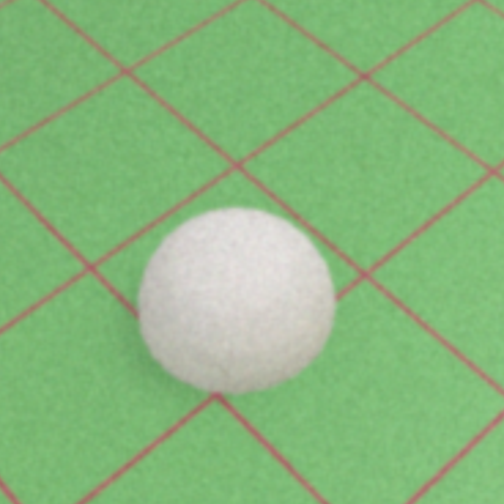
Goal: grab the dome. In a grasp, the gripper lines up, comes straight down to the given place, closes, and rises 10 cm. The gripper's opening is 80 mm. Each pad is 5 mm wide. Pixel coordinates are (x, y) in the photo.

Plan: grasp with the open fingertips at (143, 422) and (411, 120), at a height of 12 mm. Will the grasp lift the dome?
No
